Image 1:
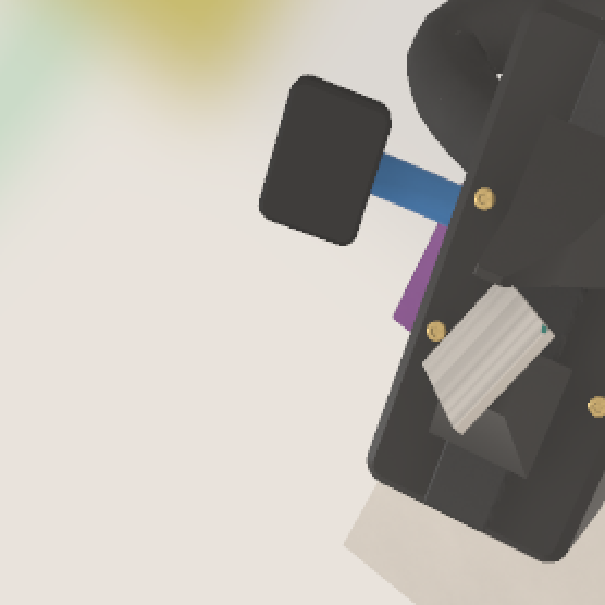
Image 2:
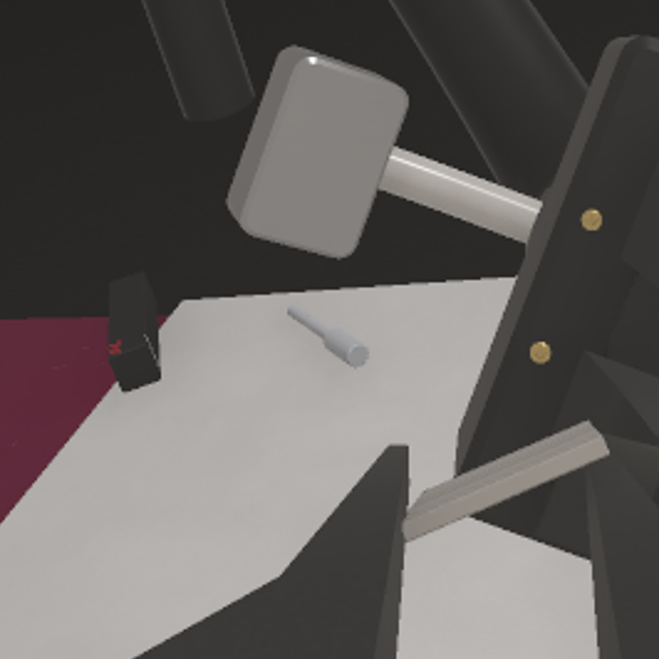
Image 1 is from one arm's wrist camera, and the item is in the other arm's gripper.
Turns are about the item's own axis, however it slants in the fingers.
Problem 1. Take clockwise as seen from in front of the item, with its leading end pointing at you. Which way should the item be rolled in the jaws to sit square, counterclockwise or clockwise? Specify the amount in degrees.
23 degrees counterclockwise
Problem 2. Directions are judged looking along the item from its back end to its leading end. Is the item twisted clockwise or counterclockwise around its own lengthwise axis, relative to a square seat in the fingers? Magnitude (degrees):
23 degrees counterclockwise
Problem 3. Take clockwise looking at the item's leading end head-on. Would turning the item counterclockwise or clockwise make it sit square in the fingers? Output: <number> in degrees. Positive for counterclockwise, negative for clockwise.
23
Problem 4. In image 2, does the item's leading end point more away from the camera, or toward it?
Away
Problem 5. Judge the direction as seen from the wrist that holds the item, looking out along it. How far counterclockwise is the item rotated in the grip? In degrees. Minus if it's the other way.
23
